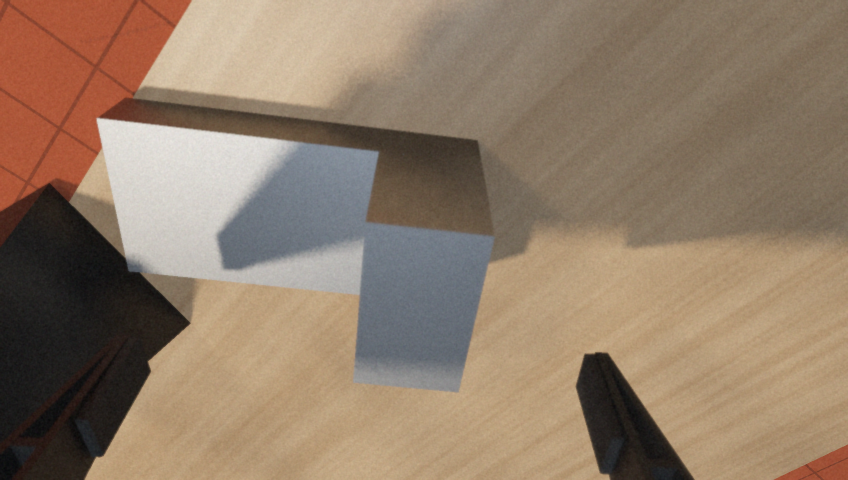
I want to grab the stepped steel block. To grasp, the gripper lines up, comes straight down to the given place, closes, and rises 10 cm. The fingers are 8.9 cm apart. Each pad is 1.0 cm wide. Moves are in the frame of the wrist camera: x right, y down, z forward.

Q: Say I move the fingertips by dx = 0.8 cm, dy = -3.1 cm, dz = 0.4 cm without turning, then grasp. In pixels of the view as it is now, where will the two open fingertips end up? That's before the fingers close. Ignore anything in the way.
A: (193, 202) and (609, 218)

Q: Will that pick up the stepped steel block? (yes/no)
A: yes

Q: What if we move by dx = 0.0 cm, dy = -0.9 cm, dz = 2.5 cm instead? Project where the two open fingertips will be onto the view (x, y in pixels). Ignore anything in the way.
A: (197, 298) and (551, 311)

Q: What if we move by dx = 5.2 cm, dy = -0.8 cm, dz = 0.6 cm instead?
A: (400, 309) and (807, 325)
